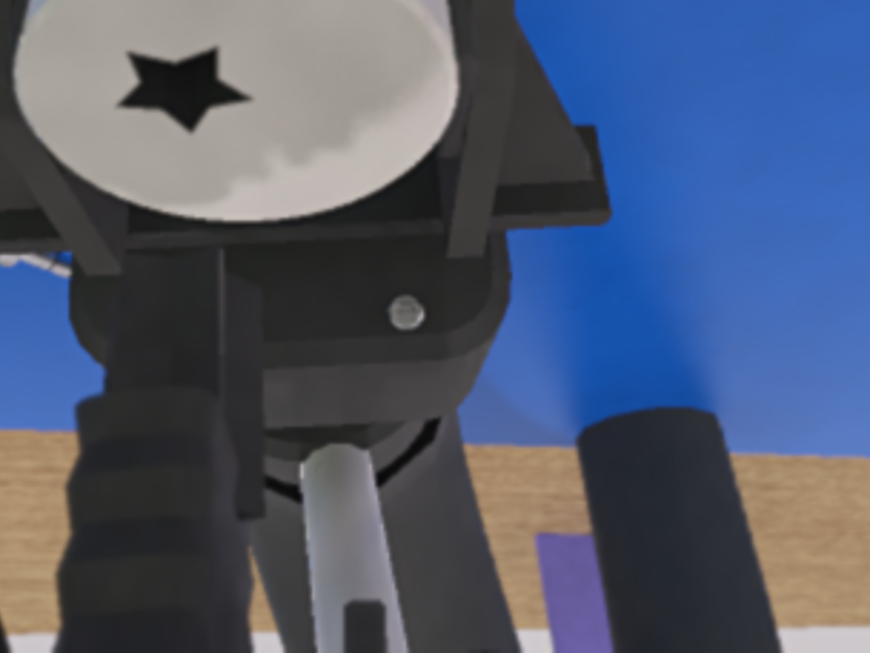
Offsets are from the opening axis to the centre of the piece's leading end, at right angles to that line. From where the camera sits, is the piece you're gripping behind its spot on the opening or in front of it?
Behind

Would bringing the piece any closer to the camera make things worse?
No

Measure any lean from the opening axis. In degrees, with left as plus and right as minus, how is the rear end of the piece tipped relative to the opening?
-2°

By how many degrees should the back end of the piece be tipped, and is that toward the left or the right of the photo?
2°, toward the left.

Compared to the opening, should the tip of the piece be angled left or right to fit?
Right.

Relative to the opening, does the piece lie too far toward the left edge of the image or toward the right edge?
It lies too far toward the right edge.

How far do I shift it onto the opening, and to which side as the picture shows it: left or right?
1.7 mm to the left
